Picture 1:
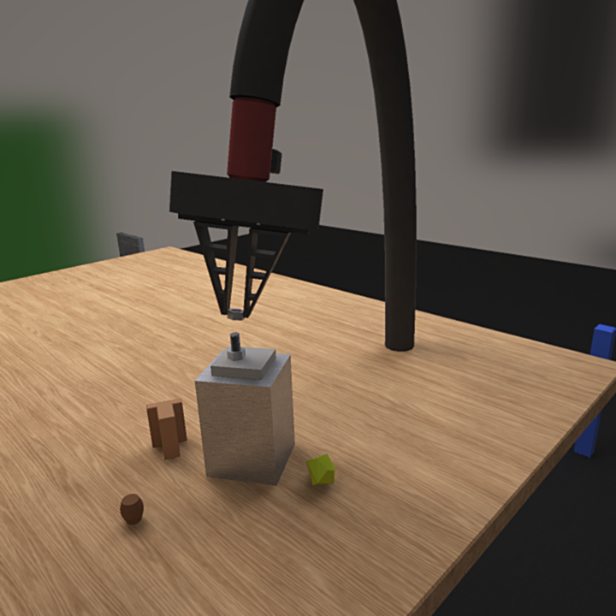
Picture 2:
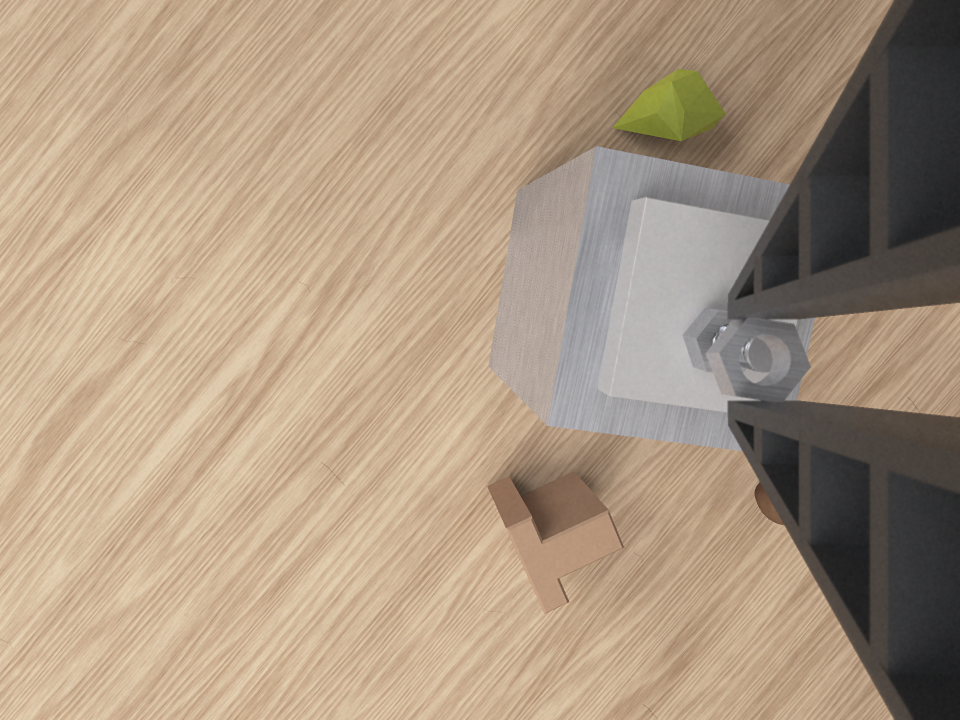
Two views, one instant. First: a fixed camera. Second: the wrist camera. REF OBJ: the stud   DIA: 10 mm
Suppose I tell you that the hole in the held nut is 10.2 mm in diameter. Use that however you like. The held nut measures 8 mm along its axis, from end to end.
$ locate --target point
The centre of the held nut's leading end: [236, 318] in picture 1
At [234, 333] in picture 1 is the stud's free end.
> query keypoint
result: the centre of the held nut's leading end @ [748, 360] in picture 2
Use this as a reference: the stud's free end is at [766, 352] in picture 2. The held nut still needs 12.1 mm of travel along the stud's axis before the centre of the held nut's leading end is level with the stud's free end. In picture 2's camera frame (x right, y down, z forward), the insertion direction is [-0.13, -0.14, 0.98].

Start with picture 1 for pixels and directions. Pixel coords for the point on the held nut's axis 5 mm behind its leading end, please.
[236, 313]
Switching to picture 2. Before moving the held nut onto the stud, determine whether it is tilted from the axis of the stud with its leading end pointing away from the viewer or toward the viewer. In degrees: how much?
9° away
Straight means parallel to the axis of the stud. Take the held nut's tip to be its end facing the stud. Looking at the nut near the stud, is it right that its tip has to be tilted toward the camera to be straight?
Yes
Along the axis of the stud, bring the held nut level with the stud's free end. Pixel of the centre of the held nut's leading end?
[720, 352]
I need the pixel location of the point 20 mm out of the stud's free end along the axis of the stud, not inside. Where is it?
[820, 364]
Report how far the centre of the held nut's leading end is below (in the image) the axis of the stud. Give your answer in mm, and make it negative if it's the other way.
2.6
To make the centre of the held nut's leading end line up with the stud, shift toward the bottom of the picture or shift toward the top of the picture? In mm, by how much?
2.6 mm up
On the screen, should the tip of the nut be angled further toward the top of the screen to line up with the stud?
Yes
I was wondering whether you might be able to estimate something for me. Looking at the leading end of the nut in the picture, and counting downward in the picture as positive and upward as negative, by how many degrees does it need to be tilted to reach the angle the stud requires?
-6°
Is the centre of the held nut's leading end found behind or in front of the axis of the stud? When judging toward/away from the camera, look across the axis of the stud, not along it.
in front
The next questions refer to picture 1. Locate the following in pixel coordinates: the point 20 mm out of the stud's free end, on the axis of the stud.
[232, 315]
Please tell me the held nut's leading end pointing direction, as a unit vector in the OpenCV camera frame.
[-0.12, 0.97, 0.22]
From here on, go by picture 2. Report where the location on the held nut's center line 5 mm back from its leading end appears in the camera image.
[757, 360]
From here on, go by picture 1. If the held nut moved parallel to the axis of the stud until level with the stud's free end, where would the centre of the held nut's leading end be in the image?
[236, 329]
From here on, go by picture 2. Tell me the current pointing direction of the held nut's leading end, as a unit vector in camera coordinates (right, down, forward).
[0.00, 0.00, 1.00]
